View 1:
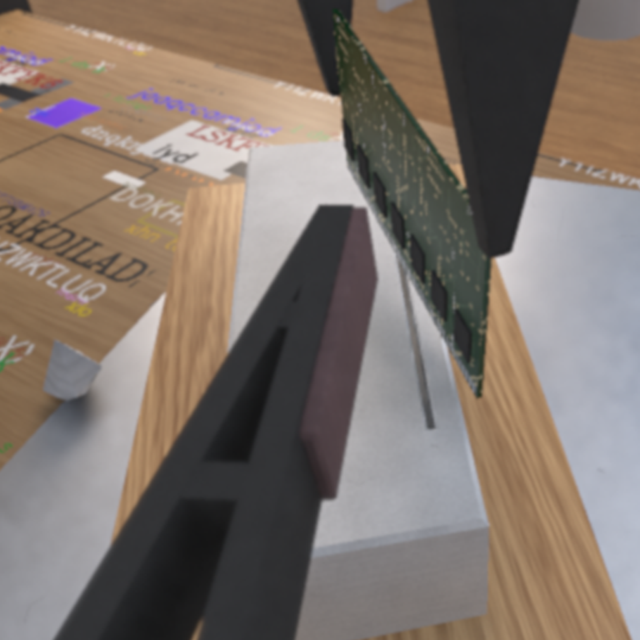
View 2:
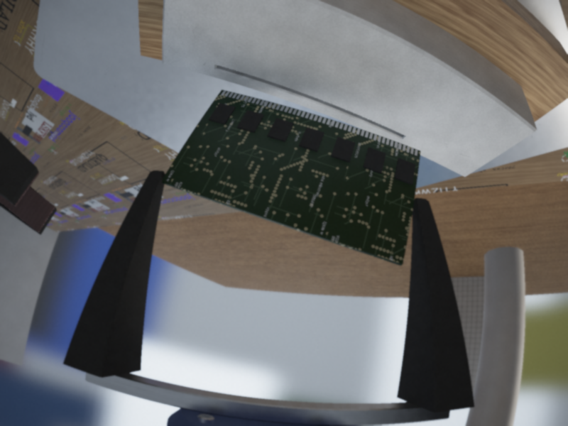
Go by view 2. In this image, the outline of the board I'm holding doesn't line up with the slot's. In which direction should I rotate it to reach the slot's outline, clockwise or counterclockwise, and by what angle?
Clockwise, 14.8°.

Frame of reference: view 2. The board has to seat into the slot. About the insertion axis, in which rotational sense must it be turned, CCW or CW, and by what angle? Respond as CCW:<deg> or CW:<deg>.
CW:14.8

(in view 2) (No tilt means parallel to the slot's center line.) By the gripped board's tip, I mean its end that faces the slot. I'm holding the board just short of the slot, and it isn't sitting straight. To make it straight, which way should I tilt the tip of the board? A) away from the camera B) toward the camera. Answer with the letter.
B

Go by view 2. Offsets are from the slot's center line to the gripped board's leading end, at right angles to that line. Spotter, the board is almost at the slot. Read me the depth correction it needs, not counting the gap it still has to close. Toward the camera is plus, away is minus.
+1 mm

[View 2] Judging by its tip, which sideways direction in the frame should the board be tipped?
Left

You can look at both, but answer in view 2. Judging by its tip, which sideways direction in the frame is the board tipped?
Right

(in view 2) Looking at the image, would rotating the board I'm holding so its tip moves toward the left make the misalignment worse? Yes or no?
No

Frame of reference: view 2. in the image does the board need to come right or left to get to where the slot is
left

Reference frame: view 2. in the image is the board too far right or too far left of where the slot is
too far right
